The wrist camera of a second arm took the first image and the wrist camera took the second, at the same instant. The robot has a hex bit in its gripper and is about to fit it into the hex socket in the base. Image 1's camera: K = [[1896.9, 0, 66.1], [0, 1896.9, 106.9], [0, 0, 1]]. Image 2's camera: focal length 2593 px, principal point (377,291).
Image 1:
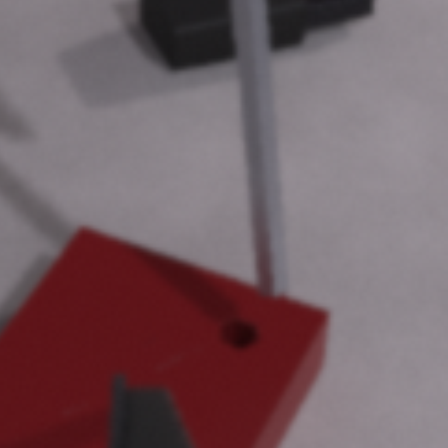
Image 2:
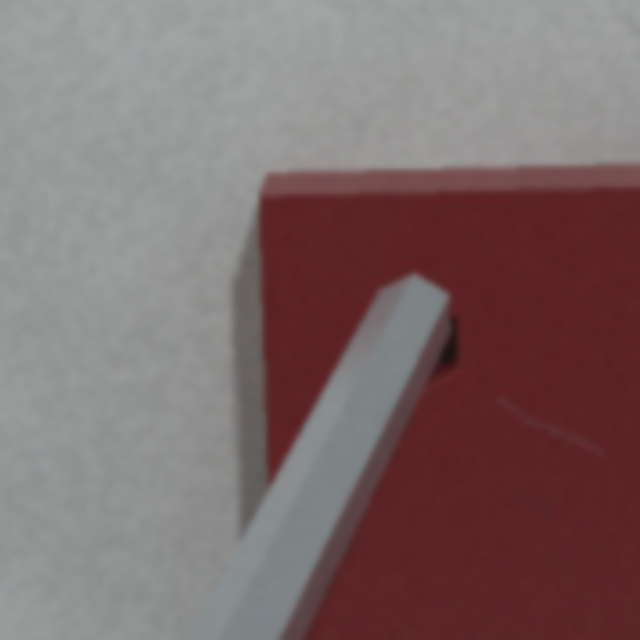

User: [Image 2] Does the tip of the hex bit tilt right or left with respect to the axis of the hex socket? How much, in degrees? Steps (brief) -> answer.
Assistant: Tip at (416,309)
20 mm back along its center line: (316,501)
If it were straight, that would be at (420,393)
The difference has a component of 103.9 px left
At about 22.9 px/mm, that's 103.9 / 22.9 = 4.5 mm
Its back end leans asin(4.5 / 20) = 13° that way, so its tip points right
So: Right, 13°
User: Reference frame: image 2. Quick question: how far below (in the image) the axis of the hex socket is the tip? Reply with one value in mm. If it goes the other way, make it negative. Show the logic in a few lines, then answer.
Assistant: Tip at (416,309), hex socket at (418,346)
Gap along the axis ≈ 8.6 mm
Pushed straight in, it lands at (415,279)
Its miss has a component of 66.9 px up in the image
Scale that way ≈ 18.12 px/mm
Offset = 66.9 / 18.12 = 3.7 mm
So: -3.7
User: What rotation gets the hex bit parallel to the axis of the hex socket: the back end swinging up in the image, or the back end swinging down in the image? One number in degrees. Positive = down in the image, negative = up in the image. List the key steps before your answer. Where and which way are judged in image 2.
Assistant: Tip at (416,309)
20 mm back along its center line: (316,501)
If it were straight, that would be at (420,393)
The difference has a component of 114.7 px down in the image
At about 22.29 px/mm, that's 114.7 / 22.29 = 5.1 mm
Its back end leans asin(5.1 / 20) = 15° that way, so its tip points up in the image
So: -15
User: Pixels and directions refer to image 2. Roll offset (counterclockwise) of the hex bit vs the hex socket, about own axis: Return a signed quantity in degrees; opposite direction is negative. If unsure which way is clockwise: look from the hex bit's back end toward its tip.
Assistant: -1
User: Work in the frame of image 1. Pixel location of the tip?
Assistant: (273,290)
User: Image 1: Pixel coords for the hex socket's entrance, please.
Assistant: (238,332)
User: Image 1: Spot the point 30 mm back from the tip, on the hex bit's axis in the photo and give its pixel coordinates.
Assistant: (252,45)
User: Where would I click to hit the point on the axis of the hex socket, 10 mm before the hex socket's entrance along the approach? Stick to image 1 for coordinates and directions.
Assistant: (243,272)
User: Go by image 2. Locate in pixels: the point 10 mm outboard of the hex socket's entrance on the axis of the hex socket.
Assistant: (420,385)
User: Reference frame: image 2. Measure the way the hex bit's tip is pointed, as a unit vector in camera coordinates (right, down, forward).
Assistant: [0.23, -0.42, 0.88]
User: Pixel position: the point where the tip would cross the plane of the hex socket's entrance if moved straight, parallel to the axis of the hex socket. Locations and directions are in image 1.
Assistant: (267,342)
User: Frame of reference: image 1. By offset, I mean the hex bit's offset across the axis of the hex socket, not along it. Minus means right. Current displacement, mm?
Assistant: -3.5 mm
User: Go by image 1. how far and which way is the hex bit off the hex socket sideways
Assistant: 3.5 mm right
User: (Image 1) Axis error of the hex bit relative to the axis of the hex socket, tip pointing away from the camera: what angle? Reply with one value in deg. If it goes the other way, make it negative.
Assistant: -18
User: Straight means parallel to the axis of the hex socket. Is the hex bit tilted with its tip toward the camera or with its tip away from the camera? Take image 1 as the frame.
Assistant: It's tilted 18° with its tip toward the camera.
